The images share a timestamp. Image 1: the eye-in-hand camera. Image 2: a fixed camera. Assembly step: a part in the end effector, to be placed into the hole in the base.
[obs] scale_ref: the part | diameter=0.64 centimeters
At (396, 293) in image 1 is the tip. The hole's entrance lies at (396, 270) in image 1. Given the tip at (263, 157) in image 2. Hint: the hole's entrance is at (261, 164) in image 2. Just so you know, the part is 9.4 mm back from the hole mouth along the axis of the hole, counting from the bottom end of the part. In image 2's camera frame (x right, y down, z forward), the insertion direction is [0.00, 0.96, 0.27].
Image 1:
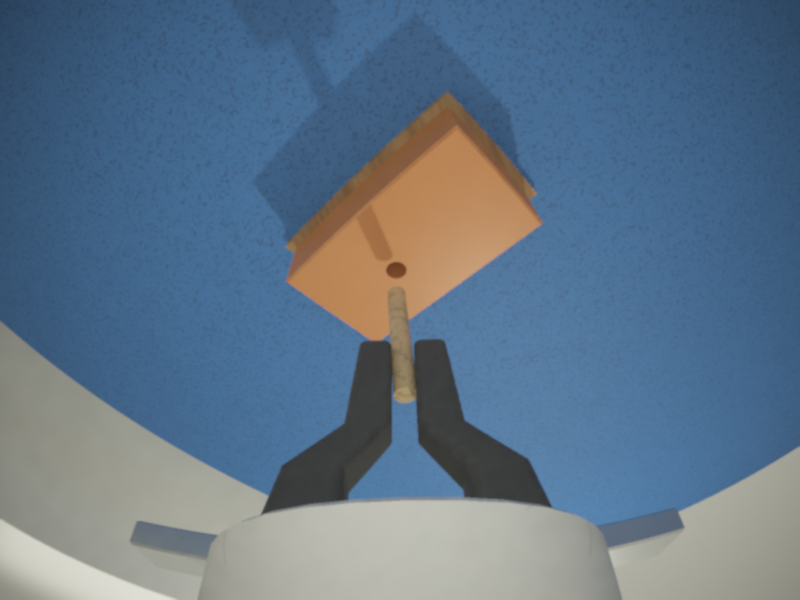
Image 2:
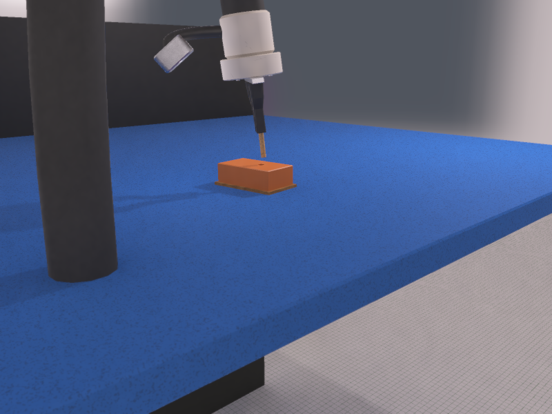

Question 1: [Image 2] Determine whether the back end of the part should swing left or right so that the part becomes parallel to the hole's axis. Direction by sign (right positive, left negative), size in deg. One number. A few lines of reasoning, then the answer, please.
Tip at (263, 157)
30 mm back along its center line: (261, 133)
If it were straight, that would be at (263, 133)
The difference has a component of 2.3 px left
At about 0.8 px/mm, that's 2.3 / 0.8 = 2.9 mm
Its back end leans asin(2.9 / 30) = 6° that way, so its tip points right
=> 6
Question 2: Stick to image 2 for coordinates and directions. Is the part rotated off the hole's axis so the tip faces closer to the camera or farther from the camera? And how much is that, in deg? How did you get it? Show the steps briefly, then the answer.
If it were straight, the part would be seen about 80° from end-on
It's seen about 82° from end-on
Its back end leans 82 - 80 = 2° farther from the camera, so its tip points closer to the camera
=> 2 deg closer
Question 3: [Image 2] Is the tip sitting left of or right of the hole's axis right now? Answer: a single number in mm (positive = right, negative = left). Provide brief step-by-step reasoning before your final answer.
Tip at (263, 157), hole at (261, 164)
Gap along the axis ≈ 9.4 mm
Pushed straight in, it lands at (263, 164)
Its miss has a component of 2.7 px right
Scale that way ≈ 0.78 px/mm
Offset = 2.7 / 0.78 = 3.5 mm
=> 3.5
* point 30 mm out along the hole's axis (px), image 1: (397, 327)
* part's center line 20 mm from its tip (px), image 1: (399, 329)
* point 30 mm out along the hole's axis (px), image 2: (260, 141)
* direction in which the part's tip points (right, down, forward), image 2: [0.10, 0.97, 0.23]
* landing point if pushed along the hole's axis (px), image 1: (396, 277)
